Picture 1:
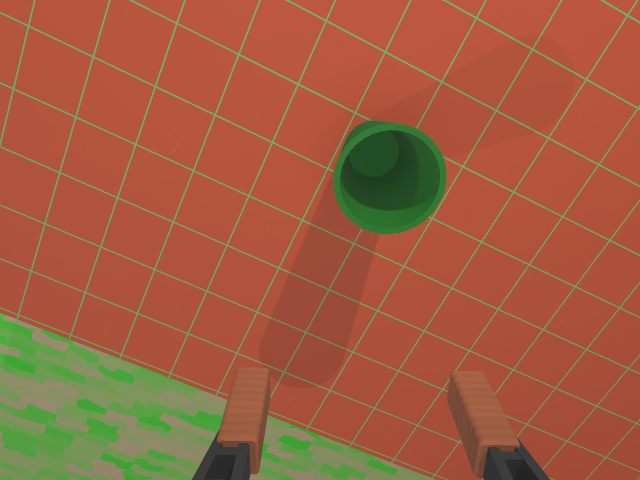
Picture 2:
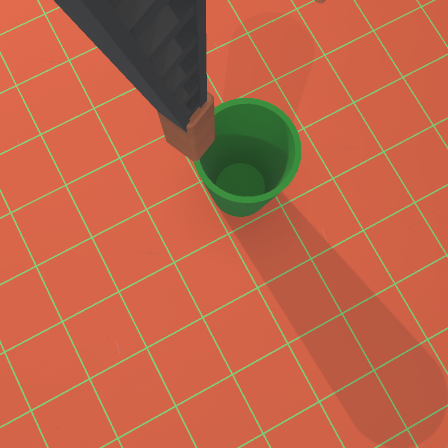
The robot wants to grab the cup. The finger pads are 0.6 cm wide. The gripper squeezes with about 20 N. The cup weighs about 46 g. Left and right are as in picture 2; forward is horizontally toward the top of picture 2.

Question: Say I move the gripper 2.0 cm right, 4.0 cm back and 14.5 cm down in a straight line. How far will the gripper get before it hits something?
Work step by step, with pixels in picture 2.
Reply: Path of the gripper's tip: (254, 59) to (275, 274)
Height above the table: 24.4 cm to 9.9 cm
Nothing is in the way.
Answer: All the way
